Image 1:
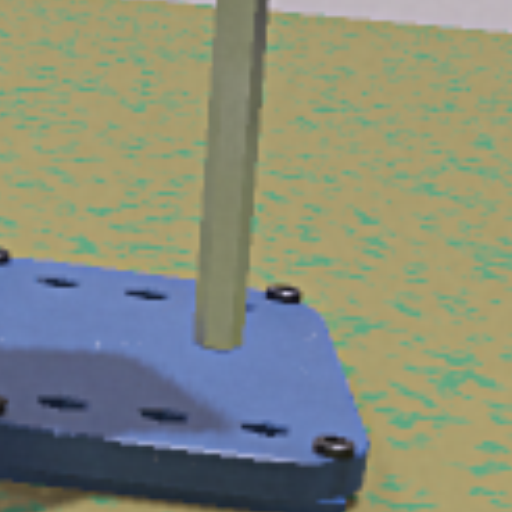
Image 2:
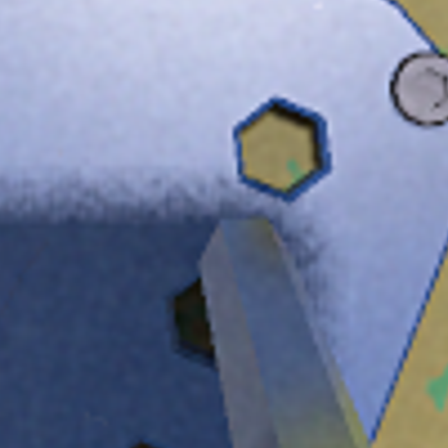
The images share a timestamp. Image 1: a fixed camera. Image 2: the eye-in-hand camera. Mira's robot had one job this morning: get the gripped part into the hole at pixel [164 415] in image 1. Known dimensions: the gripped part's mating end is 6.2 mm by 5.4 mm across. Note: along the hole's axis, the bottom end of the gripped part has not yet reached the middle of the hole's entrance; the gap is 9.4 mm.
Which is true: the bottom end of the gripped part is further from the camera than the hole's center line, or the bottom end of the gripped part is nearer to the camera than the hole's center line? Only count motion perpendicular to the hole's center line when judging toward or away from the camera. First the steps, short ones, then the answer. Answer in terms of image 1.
Tip at (217, 345), hole at (164, 415)
Gap along the axis ≈ 9.4 mm
Pushed straight in, it lands at (207, 419)
Its miss has a component of 1.5 px further from the camera
Scale that way ≈ 2.09 px/mm
Offset = 1.5 / 2.09 = 0.7 mm
Answer: Further
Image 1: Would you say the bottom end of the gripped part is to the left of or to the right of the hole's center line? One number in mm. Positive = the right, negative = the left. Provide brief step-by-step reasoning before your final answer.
Tip at (217, 345), hole at (164, 415)
Gap along the axis ≈ 9.4 mm
Pushed straight in, it lands at (207, 419)
Its miss has a component of 42.7 px to the right
Scale that way ≈ 8.08 px/mm
Offset = 42.7 / 8.08 = 5.3 mm
Answer: 5.3
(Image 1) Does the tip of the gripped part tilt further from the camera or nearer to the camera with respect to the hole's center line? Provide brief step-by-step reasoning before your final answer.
If it were straight, the gripped part would be seen about 77° from end-on
It's seen about 74° from end-on
Its rear end leans 77 - 74 = 3° nearer to the camera, so its tip points further from the camera
Answer: Further
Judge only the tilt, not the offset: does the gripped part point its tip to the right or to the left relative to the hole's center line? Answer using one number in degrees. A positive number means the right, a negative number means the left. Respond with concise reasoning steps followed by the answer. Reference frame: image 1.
Tip at (217, 345)
30 mm back along its center line: (235, 98)
If it were straight, that would be at (252, 97)
The difference has a component of 16.8 px to the left
At about 8.45 px/mm, that's 16.8 / 8.45 = 2.0 mm
Its rear end leans asin(2.0 / 30) = 4° that way, so its tip points to the right
Answer: 4
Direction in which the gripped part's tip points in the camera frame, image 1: [-0.08, 0.88, 0.46]
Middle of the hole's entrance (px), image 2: (215, 318)
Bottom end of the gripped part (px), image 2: (245, 258)
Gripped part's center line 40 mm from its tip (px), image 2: (291, 413)
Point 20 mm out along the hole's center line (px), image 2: (224, 360)
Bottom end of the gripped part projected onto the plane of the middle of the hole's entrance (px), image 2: (239, 244)
